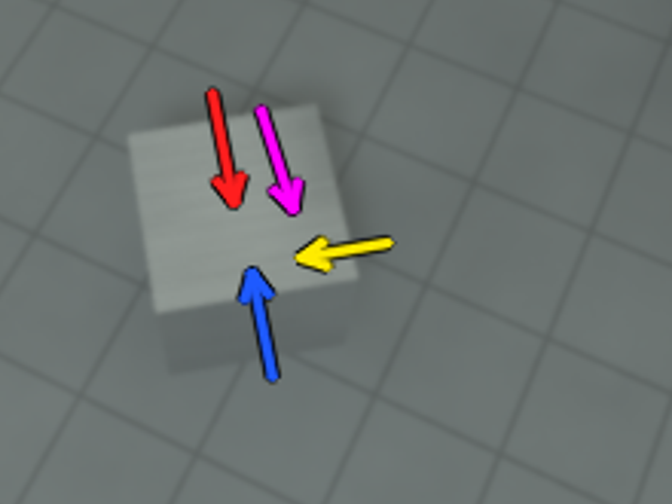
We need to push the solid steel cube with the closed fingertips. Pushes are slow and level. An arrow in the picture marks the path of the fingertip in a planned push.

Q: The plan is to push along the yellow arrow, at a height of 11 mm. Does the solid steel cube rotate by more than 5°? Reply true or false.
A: false
